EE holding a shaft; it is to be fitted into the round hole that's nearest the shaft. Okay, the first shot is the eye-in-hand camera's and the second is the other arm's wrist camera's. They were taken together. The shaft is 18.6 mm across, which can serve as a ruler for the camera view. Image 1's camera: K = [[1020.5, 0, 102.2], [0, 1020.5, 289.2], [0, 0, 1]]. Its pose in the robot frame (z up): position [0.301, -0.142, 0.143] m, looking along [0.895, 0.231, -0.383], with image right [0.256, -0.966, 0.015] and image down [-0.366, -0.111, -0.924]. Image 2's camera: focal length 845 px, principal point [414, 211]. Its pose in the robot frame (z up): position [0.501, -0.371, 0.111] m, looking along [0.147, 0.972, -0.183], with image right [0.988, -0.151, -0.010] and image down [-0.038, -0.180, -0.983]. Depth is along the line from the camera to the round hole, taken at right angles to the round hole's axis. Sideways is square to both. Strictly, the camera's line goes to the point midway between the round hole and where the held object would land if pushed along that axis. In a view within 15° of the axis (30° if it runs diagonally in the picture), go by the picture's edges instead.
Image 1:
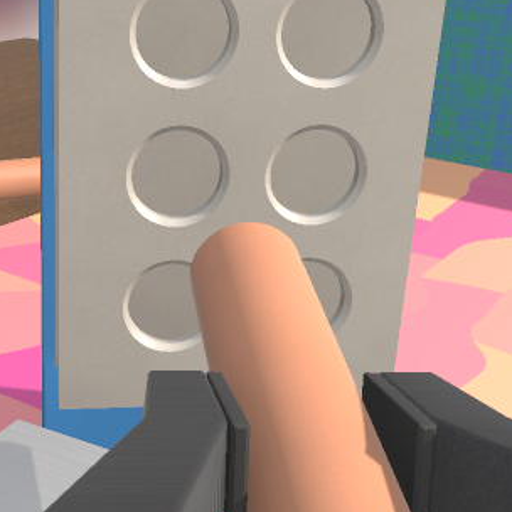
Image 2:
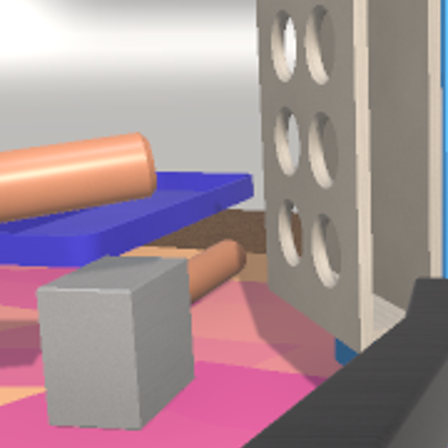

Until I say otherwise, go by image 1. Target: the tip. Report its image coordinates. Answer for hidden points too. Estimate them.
[243, 267]
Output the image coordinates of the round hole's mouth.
[178, 177]
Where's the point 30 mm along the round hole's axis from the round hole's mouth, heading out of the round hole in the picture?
[204, 224]
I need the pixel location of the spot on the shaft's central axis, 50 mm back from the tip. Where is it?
[300, 448]
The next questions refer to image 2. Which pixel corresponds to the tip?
[151, 163]
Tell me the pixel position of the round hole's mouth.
[287, 141]
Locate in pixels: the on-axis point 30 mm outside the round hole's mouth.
[190, 147]
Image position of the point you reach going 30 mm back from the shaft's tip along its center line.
[37, 181]
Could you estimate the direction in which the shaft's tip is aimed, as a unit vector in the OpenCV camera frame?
[0.90, -0.18, 0.39]
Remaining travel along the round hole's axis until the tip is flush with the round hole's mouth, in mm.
42.3 mm
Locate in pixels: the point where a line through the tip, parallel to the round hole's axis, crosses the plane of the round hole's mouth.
[292, 154]
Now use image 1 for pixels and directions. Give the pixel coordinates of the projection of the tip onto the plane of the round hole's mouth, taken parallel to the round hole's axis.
[199, 193]
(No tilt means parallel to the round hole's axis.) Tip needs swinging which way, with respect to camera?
Away from the camera.
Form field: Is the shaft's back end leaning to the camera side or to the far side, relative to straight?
The back end leans 3° to the far side.
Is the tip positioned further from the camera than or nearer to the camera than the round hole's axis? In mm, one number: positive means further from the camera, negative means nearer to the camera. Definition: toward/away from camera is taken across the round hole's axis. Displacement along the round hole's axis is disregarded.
5.4
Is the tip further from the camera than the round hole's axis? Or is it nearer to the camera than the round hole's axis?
Further
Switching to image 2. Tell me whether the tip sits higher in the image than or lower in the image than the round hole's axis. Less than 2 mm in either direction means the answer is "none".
Lower
